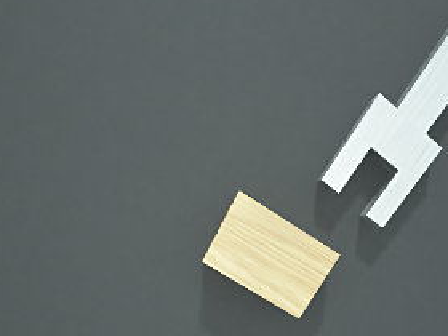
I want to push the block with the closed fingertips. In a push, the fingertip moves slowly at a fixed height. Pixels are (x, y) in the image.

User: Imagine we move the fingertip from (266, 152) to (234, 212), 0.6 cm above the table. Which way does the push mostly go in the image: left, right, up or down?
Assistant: down

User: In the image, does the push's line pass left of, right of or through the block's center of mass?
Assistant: Left of it

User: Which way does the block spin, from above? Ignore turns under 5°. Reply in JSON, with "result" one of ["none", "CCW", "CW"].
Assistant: {"result": "CCW"}
